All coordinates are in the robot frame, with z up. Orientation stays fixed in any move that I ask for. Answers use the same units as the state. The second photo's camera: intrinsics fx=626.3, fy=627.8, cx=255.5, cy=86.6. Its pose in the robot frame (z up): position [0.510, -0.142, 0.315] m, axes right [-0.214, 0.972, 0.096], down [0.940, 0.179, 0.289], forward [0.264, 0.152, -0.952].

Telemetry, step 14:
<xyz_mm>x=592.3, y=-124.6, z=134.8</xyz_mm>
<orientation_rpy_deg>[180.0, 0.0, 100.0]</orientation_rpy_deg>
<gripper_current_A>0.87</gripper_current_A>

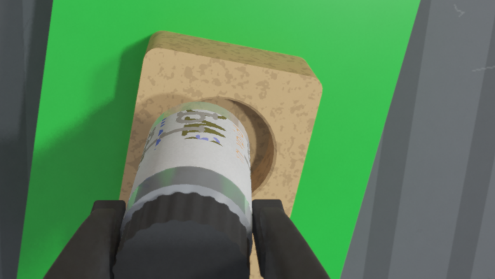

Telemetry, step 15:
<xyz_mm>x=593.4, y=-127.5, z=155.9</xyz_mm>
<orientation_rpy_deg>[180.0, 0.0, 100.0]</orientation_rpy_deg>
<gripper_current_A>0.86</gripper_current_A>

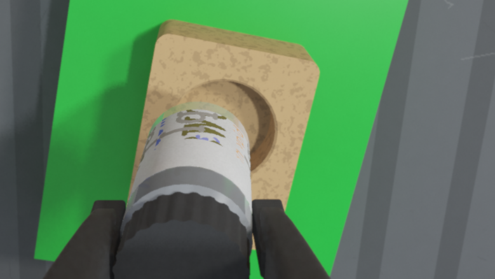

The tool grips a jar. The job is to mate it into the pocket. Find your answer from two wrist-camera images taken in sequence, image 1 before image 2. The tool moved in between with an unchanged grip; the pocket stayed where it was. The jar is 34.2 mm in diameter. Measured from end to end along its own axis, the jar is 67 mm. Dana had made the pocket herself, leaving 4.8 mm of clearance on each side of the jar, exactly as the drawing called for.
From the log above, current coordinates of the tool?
x=593.4, y=-127.5, z=155.9
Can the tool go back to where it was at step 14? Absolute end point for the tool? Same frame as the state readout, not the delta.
x=592.3, y=-124.6, z=134.8
